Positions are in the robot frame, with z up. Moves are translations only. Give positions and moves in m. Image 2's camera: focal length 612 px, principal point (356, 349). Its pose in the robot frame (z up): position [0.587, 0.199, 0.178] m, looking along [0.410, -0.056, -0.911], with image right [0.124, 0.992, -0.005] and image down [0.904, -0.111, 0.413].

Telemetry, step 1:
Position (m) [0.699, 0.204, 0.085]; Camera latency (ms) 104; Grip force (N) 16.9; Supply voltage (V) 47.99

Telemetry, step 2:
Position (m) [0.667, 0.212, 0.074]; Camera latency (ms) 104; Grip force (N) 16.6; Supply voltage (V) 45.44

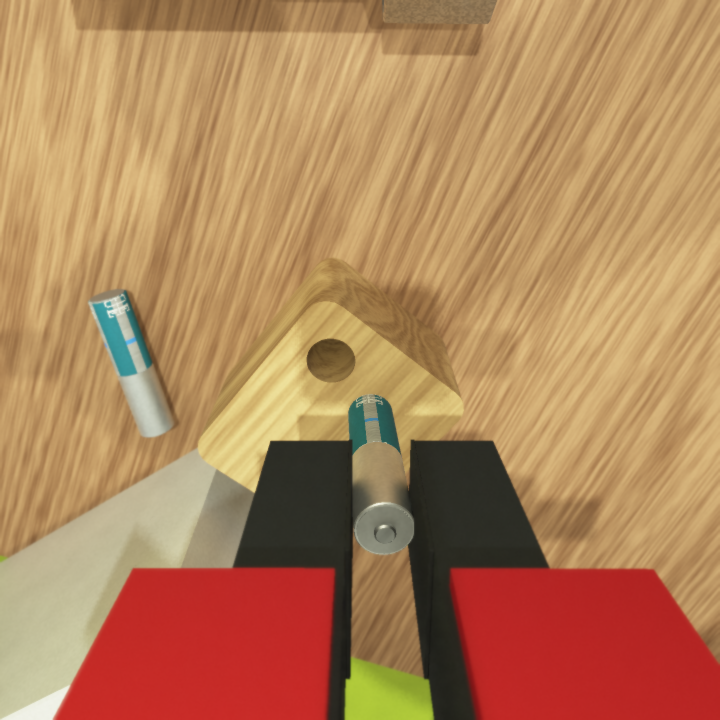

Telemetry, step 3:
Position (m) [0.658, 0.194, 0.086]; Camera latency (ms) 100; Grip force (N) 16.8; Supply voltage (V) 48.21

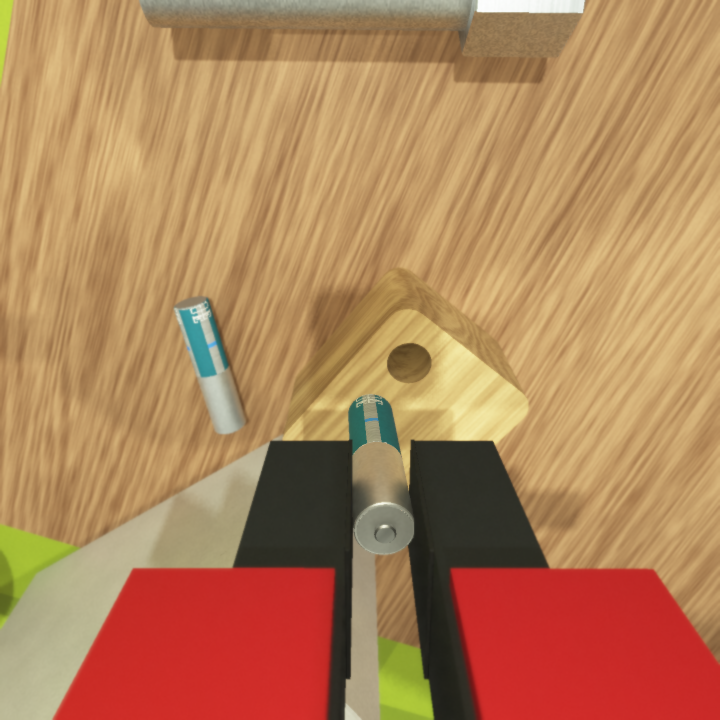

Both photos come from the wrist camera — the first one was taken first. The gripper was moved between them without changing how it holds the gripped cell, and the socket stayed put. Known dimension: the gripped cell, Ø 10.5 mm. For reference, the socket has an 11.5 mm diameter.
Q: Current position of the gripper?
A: [0.658, 0.194, 0.086]
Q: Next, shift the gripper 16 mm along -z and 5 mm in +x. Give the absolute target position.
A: [0.663, 0.194, 0.070]
